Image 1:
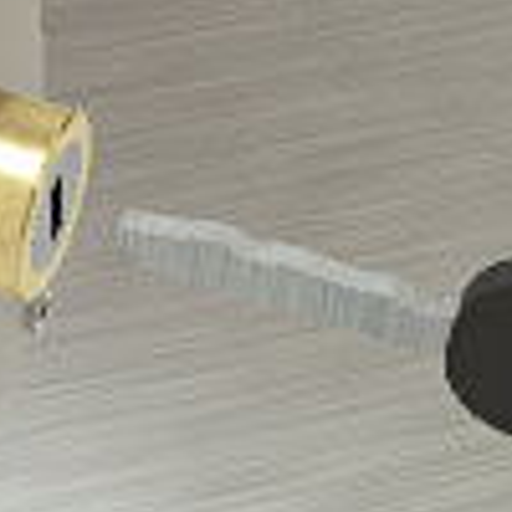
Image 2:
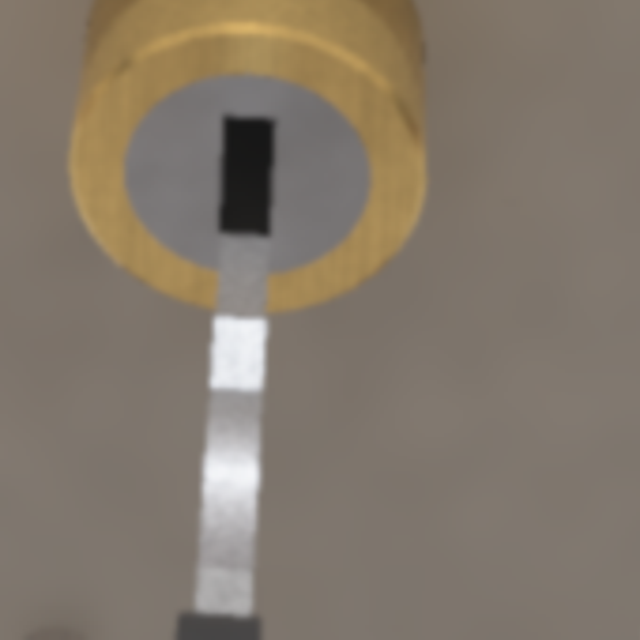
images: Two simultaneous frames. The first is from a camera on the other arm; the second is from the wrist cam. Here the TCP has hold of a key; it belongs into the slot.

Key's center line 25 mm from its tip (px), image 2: [225, 587]
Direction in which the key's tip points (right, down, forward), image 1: [-0.94, -0.28, 0.21]
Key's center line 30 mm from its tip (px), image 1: [415, 314]
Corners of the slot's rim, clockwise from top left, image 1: [61, 170], [62, 222], [51, 243], [50, 192]
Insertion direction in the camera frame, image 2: [0.09, -0.46, 0.88]
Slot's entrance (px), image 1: [56, 207]
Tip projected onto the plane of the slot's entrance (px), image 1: [57, 207]
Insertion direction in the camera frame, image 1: [-0.94, -0.28, 0.21]
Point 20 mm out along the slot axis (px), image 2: [232, 416]
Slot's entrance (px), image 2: [246, 176]
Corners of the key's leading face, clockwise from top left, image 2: [221, 237], [269, 240], [267, 274], [220, 272]
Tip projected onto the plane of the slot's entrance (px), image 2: [249, 178]
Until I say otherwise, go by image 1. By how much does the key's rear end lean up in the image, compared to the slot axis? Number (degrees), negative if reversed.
0
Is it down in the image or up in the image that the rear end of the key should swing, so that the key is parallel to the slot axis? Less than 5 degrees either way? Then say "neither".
neither
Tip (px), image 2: [244, 256]
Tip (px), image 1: [122, 227]
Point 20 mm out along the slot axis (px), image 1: [248, 265]
